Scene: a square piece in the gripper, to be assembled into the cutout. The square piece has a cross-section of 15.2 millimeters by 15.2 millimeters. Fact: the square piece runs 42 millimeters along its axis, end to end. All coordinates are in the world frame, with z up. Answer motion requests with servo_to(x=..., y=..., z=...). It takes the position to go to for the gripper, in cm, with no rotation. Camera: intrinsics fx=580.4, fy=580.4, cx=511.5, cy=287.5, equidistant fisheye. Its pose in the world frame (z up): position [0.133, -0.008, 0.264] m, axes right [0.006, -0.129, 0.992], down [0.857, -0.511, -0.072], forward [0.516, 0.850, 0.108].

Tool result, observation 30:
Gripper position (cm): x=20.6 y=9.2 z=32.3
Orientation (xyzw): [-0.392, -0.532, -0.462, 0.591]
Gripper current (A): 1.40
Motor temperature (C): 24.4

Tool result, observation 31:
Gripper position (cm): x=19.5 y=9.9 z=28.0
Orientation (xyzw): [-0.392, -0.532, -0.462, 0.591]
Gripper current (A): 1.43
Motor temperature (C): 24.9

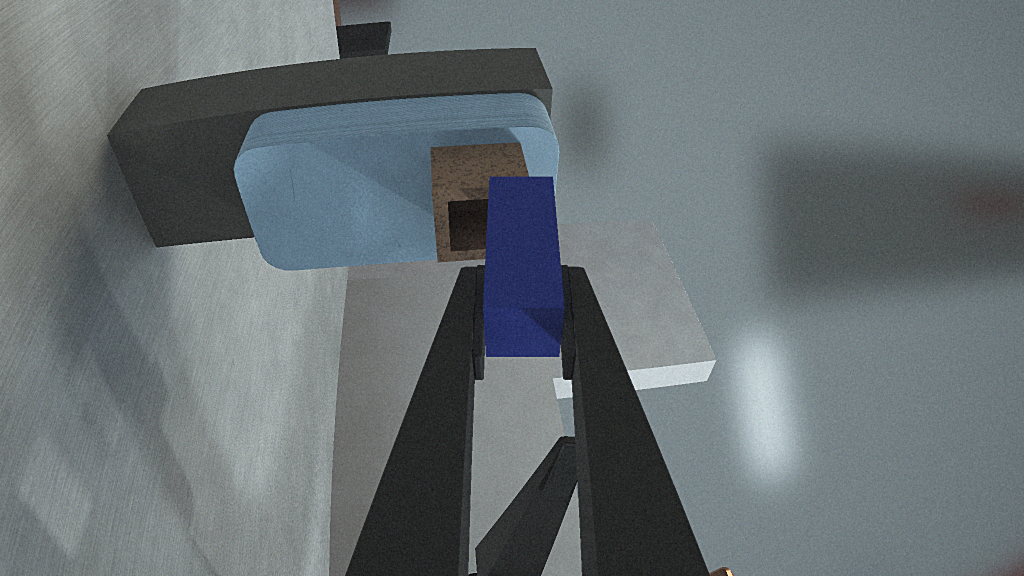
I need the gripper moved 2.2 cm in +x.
servo_to(x=21.7, y=9.9, z=28.0)
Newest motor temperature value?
24.9 C
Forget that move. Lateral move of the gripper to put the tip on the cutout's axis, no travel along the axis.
servo_to(x=20.5, y=10.2, z=27.1)
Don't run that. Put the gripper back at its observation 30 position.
servo_to(x=20.6, y=9.2, z=32.3)
